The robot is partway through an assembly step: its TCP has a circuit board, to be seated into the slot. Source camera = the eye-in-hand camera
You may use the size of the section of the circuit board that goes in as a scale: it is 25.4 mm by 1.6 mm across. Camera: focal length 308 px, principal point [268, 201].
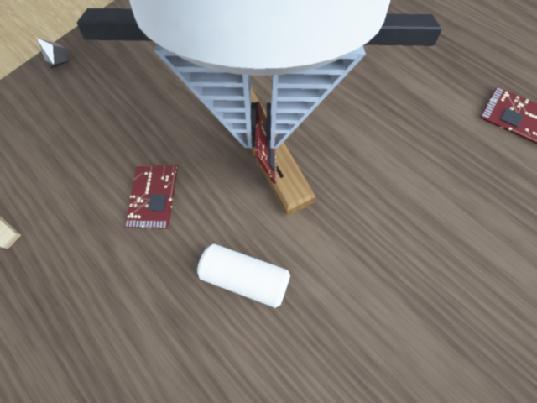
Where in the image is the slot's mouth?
[271, 158]
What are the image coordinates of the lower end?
[274, 161]
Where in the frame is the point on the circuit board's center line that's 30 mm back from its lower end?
[262, 137]
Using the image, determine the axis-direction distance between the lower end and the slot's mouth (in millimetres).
5.2 mm
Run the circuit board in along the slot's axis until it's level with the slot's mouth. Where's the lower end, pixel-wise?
[275, 165]
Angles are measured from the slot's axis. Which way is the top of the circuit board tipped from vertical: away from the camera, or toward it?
toward
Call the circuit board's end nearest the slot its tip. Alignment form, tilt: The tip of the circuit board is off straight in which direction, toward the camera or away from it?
The tip is off straight by 3.7° away from the camera.
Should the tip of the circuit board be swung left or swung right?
It should be swung left.
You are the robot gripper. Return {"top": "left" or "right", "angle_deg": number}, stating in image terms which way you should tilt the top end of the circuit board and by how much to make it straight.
{"top": "right", "angle_deg": 8.8}
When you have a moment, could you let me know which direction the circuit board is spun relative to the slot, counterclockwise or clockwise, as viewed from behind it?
Clockwise
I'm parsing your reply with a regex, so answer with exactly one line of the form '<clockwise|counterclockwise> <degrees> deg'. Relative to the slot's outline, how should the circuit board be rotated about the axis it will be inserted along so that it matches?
counterclockwise 26.8 deg
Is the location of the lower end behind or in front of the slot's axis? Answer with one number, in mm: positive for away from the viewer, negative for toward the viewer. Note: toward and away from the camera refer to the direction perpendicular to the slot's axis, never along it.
-4.6
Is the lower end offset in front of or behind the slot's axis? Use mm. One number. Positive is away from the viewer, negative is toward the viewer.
-4.6
